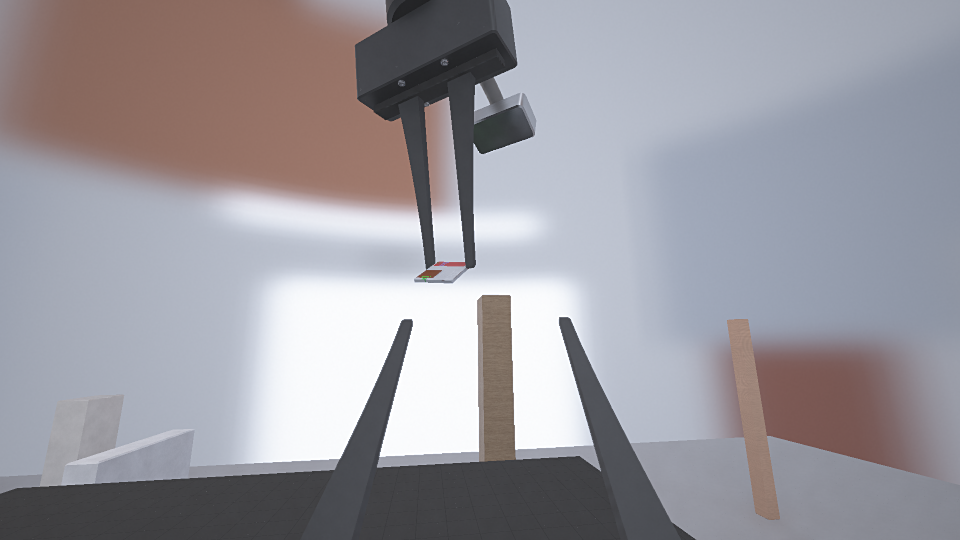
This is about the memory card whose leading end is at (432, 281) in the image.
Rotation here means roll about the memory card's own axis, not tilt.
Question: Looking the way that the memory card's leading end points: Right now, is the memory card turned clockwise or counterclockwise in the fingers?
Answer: counterclockwise
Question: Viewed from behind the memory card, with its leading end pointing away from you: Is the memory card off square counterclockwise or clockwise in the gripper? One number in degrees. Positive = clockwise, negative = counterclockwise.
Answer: -11.8
